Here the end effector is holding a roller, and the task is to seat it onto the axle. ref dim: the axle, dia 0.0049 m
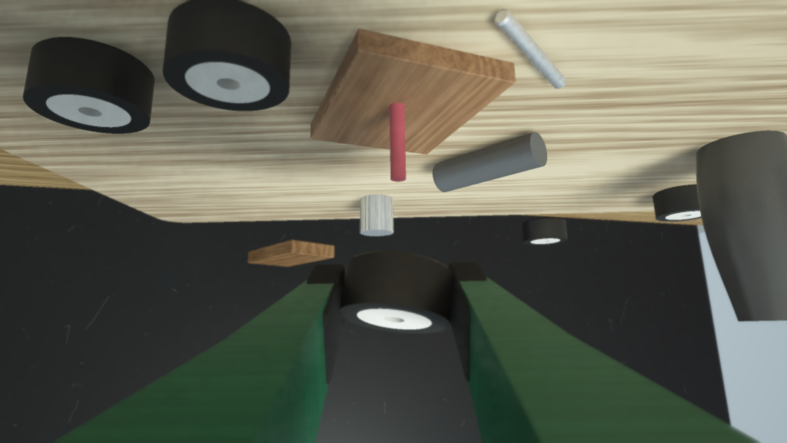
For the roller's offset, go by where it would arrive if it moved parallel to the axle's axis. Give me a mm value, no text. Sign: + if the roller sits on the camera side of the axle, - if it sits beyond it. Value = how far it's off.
3.0
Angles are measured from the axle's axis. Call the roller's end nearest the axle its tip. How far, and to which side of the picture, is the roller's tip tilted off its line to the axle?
7° to the right
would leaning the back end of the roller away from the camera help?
yes
